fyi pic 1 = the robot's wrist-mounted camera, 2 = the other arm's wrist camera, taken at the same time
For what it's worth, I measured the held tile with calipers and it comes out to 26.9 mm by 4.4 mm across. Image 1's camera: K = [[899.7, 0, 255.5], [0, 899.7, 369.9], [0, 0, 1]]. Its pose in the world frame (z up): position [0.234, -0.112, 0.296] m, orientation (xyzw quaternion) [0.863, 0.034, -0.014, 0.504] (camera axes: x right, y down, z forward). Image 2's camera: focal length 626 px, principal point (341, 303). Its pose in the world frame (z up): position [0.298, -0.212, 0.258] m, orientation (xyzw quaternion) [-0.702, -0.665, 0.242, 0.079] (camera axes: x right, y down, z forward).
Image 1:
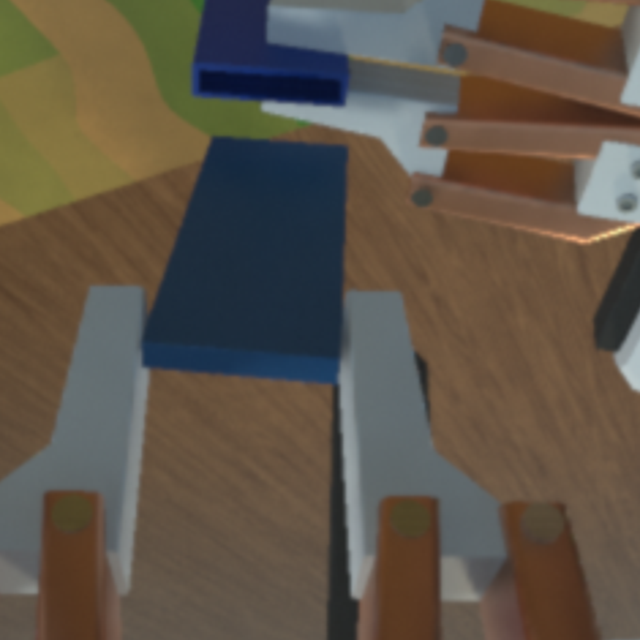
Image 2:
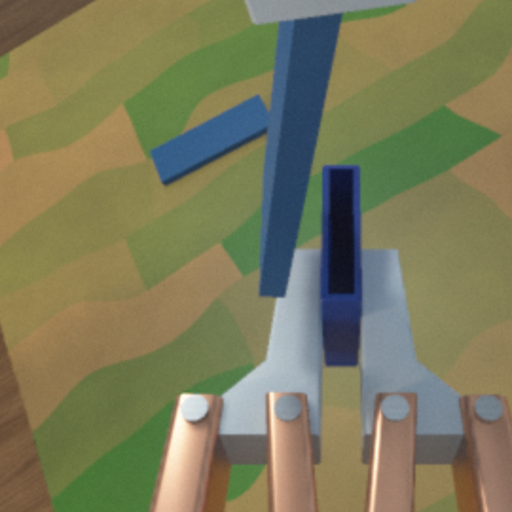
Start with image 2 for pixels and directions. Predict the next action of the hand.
Tilt the held tile's rear end 10° left and 2° toward the camera, pivoting on its leading end. Shift the held tile 12.2 mm right and 1.6 mm away from the camera. Then slide it straight in.
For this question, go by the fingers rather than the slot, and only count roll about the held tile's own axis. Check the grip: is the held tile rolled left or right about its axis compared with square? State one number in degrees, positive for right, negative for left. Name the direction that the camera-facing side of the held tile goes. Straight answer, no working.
-1
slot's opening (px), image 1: (269, 86)
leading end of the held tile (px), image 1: (279, 150)
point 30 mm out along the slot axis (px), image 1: (263, 178)
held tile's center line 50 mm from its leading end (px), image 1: (255, 279)
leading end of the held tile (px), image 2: (273, 232)
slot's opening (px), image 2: (341, 228)
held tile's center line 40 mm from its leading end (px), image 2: (301, 40)
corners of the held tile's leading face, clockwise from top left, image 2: (263, 172), (286, 174), (285, 298), (258, 297)
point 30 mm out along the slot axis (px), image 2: (341, 110)
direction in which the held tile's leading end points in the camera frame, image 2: [-0.18, 0.49, 0.85]
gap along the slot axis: 3.1 mm
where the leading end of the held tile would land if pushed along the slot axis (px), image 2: (275, 241)
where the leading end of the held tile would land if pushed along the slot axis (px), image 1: (279, 141)
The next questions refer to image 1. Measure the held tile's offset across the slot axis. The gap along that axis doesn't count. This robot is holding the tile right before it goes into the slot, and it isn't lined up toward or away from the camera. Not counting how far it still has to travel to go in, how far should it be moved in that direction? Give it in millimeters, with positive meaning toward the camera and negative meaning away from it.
+12.0 mm
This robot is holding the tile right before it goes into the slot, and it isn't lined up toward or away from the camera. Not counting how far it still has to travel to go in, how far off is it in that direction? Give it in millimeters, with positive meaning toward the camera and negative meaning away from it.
-12.0 mm
